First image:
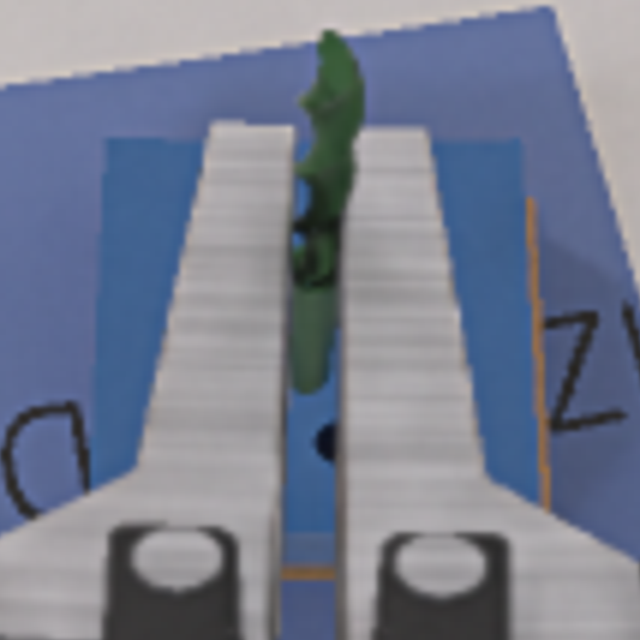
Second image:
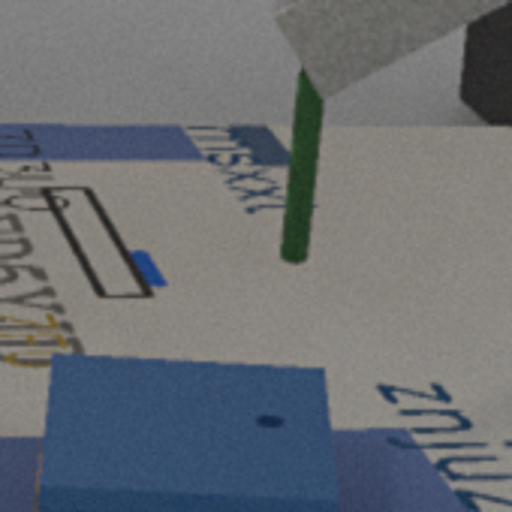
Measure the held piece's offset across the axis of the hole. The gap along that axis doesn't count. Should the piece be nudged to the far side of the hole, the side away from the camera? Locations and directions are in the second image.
Yes

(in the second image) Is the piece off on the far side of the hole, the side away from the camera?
No

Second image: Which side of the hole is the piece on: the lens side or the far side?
the lens side

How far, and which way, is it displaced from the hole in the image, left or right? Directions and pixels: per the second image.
2 mm right

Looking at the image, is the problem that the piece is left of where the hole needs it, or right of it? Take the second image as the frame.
It's right of it.

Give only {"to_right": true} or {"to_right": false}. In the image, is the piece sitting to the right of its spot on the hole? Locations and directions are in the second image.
{"to_right": true}
